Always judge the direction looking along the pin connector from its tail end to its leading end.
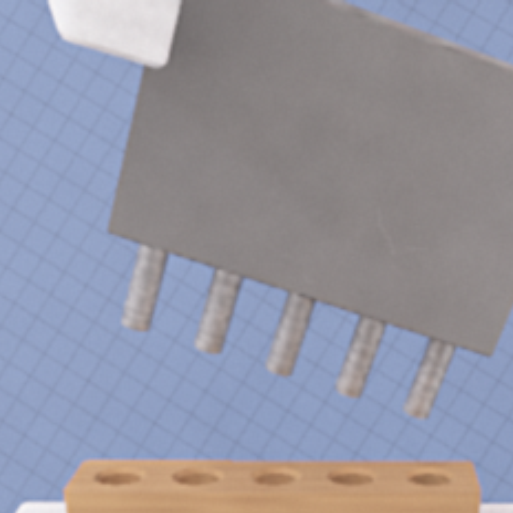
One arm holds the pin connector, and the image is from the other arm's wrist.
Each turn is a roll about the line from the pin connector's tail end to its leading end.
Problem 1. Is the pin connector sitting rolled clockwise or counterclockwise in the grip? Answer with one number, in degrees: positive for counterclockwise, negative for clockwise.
-16

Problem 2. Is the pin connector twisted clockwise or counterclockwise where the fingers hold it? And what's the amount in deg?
Clockwise, 16 deg
